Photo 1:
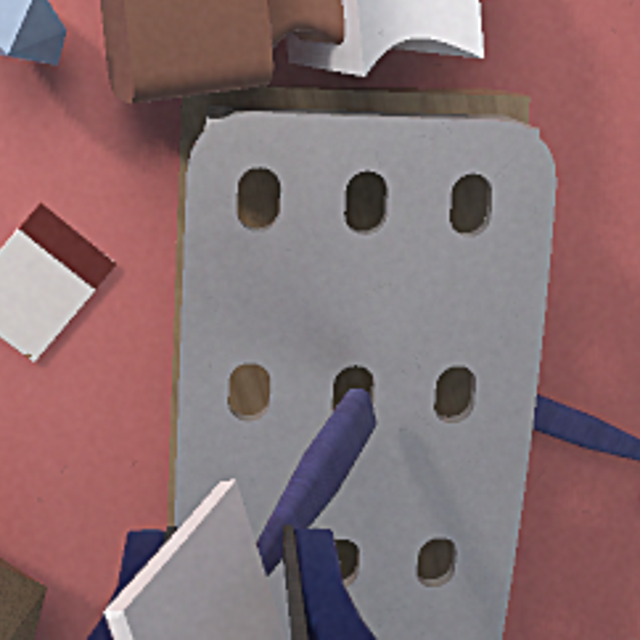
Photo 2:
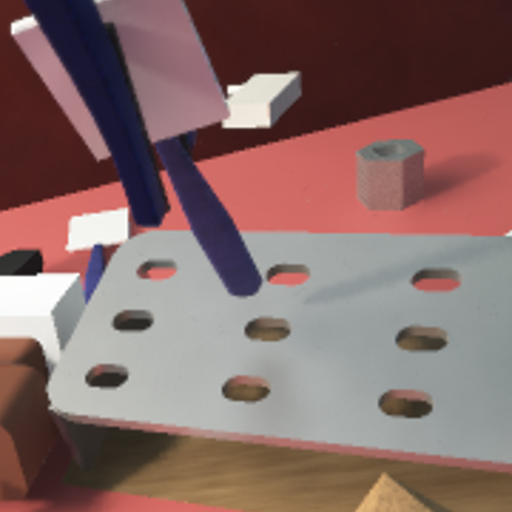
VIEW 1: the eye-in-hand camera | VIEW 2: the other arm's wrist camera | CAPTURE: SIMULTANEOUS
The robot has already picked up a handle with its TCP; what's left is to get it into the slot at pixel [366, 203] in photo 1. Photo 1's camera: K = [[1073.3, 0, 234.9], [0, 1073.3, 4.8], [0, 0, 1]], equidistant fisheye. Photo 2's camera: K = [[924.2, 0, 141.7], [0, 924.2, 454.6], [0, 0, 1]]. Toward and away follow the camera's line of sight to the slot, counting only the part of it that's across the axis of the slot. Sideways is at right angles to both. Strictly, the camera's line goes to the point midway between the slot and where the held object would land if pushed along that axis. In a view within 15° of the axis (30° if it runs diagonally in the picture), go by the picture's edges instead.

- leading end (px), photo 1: [364, 404]
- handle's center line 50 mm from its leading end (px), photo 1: [298, 506]
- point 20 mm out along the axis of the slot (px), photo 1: [379, 221]
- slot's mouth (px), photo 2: [133, 320]
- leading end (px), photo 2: [248, 290]
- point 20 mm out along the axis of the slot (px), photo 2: [114, 272]
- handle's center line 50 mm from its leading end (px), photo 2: [194, 193]
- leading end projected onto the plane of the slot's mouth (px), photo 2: [257, 327]
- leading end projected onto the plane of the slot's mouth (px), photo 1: [356, 380]
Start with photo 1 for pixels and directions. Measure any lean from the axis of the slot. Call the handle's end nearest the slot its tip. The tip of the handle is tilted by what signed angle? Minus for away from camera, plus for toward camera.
-9°
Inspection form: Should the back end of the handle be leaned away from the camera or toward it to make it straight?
The back end should be leaned 9° away from the camera.
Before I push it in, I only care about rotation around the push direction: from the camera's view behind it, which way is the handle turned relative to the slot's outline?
Counterclockwise
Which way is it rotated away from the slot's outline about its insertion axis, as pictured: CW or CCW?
CCW
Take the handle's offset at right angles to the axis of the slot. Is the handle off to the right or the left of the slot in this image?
The left
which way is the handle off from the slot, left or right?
left
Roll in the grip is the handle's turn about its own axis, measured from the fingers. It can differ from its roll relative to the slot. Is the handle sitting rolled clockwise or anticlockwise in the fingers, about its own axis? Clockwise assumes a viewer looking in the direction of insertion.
anticlockwise
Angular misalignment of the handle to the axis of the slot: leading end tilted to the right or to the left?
right
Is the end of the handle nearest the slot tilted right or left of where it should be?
right
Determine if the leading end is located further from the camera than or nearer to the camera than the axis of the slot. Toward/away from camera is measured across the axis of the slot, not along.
further
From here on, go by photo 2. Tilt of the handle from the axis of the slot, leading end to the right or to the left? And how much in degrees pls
right, 9°
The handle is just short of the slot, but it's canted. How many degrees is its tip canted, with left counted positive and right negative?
-9°
